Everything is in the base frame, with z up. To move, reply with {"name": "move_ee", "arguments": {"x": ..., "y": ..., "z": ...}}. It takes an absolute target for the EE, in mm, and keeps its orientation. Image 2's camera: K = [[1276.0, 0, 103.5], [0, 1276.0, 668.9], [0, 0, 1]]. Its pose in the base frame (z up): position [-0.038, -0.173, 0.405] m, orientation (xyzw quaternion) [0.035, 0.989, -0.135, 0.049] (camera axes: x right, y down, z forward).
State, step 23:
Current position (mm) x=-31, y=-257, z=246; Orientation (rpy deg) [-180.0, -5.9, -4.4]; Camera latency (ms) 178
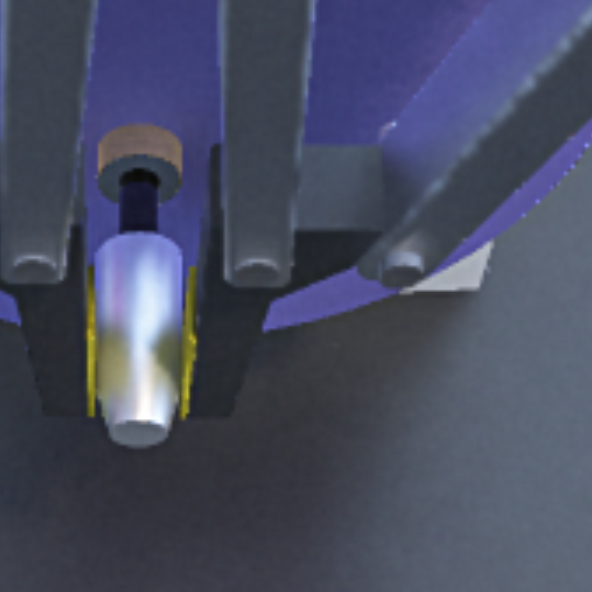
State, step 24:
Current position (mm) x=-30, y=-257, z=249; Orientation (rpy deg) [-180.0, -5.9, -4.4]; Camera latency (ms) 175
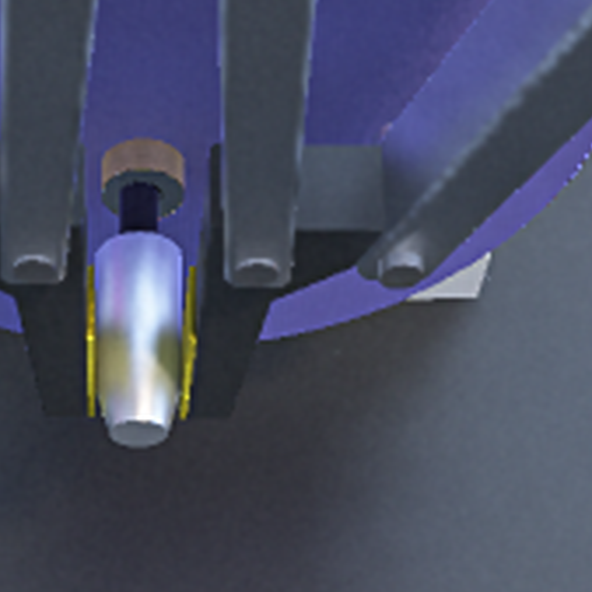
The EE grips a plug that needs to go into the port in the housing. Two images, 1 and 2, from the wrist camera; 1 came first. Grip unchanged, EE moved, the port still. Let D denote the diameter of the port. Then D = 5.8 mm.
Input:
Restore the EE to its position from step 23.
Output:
{"name": "move_ee", "arguments": {"x": -31, "y": -257, "z": 246}}
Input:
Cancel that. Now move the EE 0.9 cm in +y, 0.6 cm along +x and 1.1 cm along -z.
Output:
{"name": "move_ee", "arguments": {"x": -24, "y": -248, "z": 238}}
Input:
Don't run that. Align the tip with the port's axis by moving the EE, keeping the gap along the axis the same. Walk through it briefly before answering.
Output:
Now at x=-30, y=-257, z=249
Move by x=0, y=0, z=-3
x: -30 + 0 = -30
y: -257 + 0 = -257
z: 249 - 3 = 246
So: {"name": "move_ee", "arguments": {"x": -30, "y": -257, "z": 246}}
